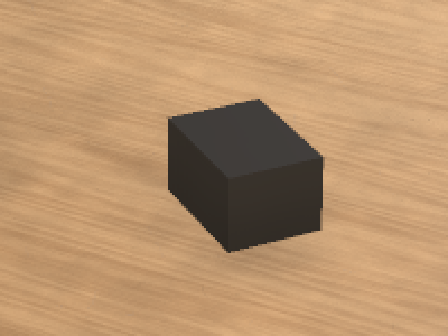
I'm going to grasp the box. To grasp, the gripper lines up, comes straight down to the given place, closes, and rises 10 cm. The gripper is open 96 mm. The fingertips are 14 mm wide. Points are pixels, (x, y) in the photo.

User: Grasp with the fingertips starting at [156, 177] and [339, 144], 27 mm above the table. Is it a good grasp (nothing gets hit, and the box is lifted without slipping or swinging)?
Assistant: Yes.
